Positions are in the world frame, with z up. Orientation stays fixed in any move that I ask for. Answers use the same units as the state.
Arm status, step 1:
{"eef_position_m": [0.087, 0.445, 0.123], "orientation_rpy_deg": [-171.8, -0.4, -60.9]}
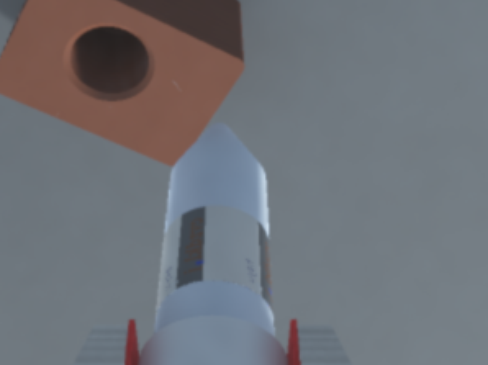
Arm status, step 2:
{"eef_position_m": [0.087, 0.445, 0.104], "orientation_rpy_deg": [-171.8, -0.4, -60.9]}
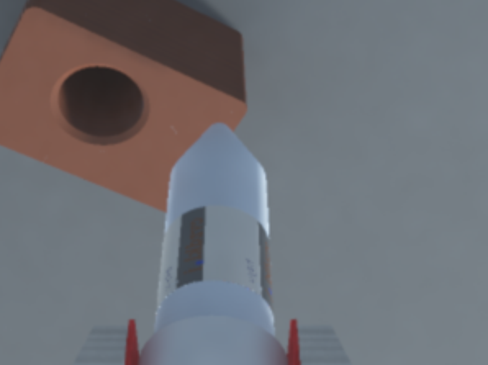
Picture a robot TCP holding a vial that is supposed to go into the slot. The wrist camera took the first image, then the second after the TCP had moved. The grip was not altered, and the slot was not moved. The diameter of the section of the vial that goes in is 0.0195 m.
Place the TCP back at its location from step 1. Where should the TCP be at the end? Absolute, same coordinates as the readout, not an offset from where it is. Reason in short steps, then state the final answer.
Now at [0.087, 0.445, 0.104]
Move by [0.000, 0.000, 0.019]
x: 0.087 + 0.000 = 0.087
y: 0.445 + 0.000 = 0.445
z: 0.104 + 0.019 = 0.123
=> [0.087, 0.445, 0.123]
